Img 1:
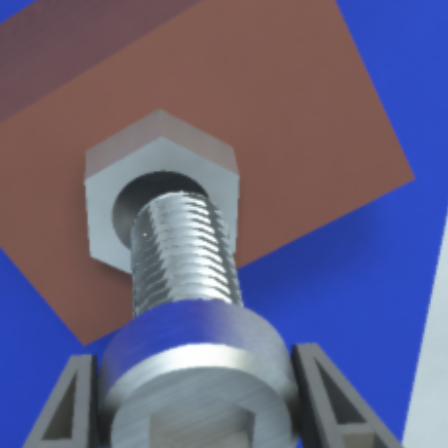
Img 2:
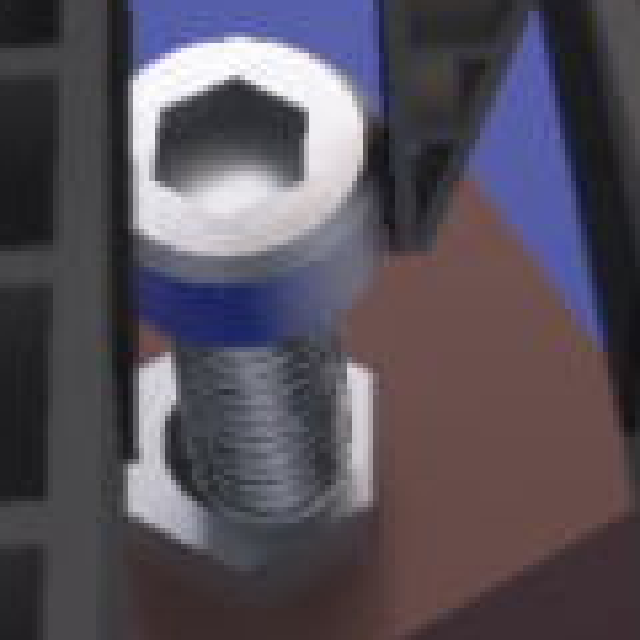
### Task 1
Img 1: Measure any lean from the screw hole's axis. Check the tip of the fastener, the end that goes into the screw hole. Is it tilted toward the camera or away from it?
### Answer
Away from it
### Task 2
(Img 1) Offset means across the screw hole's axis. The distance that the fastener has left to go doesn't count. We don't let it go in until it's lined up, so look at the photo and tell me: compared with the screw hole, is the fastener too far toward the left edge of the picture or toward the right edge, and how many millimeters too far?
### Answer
Toward the right edge, 3 mm
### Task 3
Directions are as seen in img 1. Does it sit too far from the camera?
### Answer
Yes.
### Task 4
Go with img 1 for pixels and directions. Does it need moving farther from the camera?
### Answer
No.
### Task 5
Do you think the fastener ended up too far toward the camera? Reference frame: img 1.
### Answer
No
